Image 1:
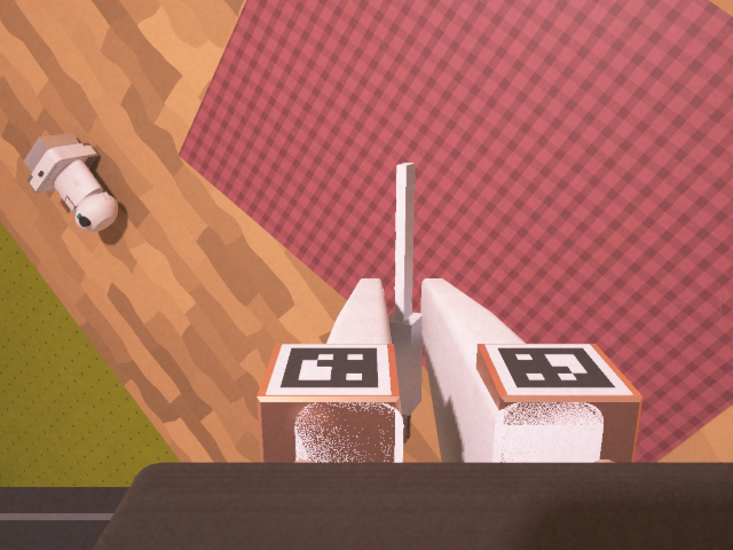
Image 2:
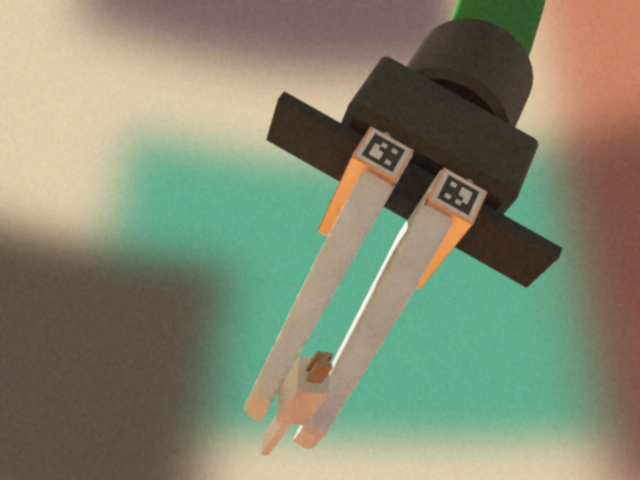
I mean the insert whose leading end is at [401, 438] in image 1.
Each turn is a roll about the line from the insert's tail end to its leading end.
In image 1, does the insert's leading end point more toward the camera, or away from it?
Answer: Away
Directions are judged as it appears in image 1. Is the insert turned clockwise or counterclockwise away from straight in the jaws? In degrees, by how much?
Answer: Clockwise, 25 degrees
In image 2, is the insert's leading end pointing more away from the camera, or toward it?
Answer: Toward
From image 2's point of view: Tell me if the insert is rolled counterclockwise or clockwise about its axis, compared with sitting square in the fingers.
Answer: Counterclockwise
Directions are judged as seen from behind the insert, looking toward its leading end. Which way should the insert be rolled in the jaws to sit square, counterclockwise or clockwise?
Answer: Counterclockwise
